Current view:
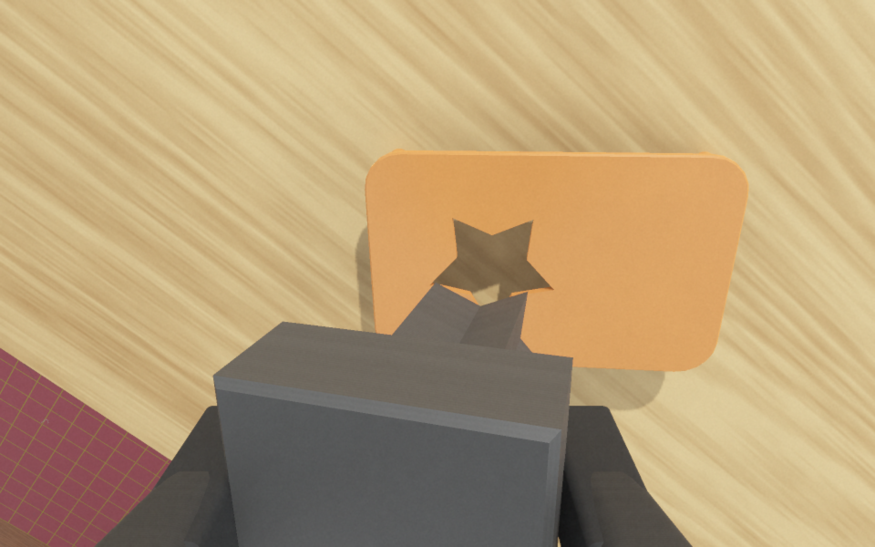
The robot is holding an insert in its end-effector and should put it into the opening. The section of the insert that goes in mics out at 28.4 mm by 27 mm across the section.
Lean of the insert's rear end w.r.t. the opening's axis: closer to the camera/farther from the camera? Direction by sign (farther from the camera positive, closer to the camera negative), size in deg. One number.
-5
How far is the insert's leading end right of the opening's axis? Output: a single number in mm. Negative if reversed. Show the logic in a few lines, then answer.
Tip at (480, 343), opening at (491, 269)
Gap along the axis ≈ 29.1 mm
Pushed straight in, it lands at (486, 278)
Its miss has a component of 4.0 px left
Scale that way ≈ 4.24 px/mm
Offset = 4.0 / 4.24 = 0.9 mm
Answer: -0.9
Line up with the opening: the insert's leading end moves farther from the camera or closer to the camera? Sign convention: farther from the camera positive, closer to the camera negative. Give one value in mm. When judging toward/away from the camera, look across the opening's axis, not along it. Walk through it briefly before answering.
Tip at (480, 343), opening at (491, 269)
Gap along the axis ≈ 29.1 mm
Pushed straight in, it lands at (486, 278)
Its miss has a component of 9.4 px farther from the camera
Scale that way ≈ 3.82 px/mm
Offset = 9.4 / 3.82 = 2.5 mm
Answer: -2.5
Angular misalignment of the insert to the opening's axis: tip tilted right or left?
right
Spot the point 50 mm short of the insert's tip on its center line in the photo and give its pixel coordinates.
(390, 524)
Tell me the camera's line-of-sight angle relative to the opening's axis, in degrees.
25°
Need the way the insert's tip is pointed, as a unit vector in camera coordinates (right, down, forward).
[0.27, -0.32, 0.91]
